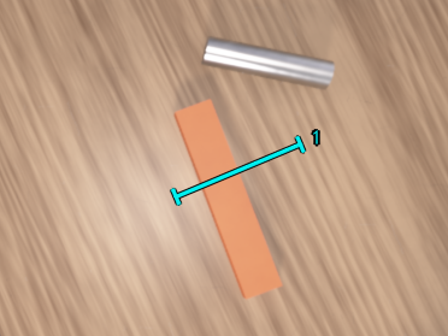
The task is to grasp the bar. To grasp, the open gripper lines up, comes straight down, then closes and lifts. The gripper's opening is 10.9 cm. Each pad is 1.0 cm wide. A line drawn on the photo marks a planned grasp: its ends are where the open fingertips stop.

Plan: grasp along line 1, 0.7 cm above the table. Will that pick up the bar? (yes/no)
yes
